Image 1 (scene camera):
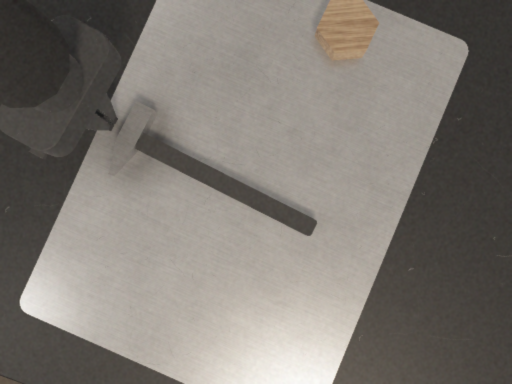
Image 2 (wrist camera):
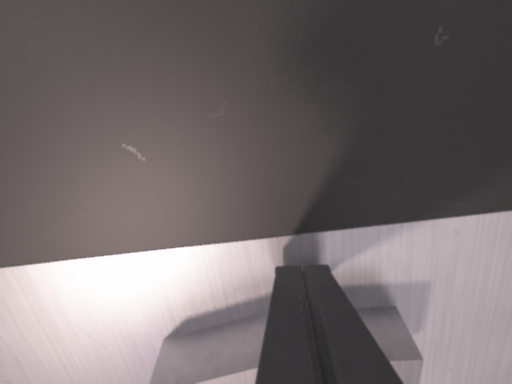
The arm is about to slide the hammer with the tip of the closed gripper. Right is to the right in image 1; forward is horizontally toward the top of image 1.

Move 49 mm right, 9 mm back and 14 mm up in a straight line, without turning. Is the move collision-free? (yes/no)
no
